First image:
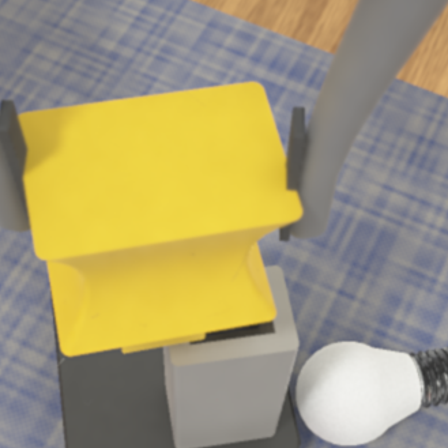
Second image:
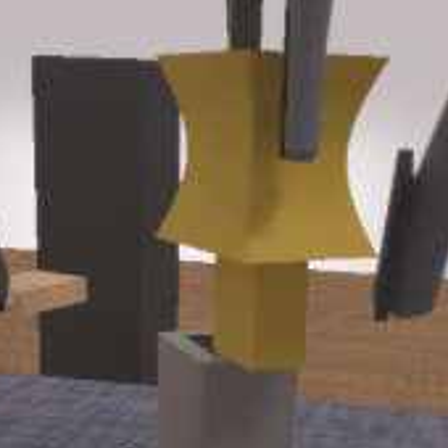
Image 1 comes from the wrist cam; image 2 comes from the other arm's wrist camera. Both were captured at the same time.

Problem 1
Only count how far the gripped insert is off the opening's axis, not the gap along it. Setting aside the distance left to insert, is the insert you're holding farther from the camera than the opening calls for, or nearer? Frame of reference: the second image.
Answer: Nearer
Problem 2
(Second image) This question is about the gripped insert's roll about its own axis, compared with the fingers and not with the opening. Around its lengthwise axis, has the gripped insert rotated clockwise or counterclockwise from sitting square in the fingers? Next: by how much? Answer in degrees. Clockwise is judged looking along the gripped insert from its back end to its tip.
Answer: 14° counterclockwise
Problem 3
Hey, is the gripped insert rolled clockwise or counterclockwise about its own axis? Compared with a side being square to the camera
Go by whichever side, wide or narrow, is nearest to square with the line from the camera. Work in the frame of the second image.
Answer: Counterclockwise
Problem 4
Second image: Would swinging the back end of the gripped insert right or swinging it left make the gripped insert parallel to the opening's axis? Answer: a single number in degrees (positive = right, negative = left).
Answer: 0
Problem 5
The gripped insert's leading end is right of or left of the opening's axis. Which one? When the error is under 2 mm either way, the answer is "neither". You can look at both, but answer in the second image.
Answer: Right
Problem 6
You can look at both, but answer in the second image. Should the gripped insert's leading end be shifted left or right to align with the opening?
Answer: Left
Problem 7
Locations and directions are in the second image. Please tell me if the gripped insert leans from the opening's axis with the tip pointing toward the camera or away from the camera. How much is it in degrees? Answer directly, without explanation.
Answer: 1° toward
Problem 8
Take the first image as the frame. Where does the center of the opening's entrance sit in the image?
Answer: (228, 314)
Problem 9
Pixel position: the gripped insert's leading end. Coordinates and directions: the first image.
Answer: (158, 324)
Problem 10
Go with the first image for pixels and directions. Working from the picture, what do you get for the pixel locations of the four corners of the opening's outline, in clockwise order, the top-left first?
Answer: (181, 295), (265, 284), (275, 333), (189, 345)
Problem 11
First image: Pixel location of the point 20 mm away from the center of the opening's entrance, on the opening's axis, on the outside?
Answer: (232, 269)
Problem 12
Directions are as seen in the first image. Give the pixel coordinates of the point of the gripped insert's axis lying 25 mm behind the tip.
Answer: (158, 268)
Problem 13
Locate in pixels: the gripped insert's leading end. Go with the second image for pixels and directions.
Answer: (258, 359)
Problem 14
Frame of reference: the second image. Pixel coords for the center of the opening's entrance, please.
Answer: (226, 344)
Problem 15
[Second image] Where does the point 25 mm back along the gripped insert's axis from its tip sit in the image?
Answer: (261, 234)
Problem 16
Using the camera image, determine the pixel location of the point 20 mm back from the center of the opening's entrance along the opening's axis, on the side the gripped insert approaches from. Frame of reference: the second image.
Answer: (229, 250)
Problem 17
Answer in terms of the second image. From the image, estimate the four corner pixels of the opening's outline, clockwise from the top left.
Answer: (183, 335), (236, 332), (271, 352), (216, 356)
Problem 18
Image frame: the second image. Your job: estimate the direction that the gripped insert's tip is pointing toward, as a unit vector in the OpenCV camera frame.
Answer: [-0.03, 0.96, 0.29]
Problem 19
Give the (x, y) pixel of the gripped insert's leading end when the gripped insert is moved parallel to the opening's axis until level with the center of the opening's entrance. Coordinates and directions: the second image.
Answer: (257, 361)
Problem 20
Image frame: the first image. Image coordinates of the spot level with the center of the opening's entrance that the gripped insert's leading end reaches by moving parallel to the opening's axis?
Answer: (159, 325)
